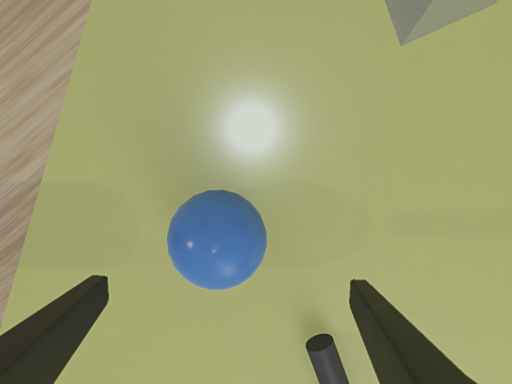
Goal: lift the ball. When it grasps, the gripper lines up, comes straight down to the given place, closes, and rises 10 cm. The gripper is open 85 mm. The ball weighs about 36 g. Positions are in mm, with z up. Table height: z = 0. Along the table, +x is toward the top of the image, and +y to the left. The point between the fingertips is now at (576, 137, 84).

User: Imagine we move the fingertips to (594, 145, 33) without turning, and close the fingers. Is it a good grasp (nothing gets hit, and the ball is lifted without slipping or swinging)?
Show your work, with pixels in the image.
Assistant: Open fingertips: (126, 205) and (311, 208)
Their height above the table: 33 mm
Way in: clear.
The fingers overlap it by 12 mm from their tips.
They meet a corner or a slope.
That's too steep for friction to hold.
Answer: No

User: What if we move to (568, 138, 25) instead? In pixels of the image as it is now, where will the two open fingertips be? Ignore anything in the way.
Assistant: (148, 252) and (321, 255)

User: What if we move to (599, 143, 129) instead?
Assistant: (8, 279) and (367, 285)

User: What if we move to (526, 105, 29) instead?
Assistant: (216, 335) and (386, 338)

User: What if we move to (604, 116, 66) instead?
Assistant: (174, 199) and (398, 202)

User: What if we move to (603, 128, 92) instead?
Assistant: (120, 221) and (386, 225)

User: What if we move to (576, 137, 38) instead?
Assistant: (143, 245) and (329, 248)

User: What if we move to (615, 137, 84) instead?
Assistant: (100, 178) and (354, 181)

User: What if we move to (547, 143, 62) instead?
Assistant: (117, 329) and (321, 332)
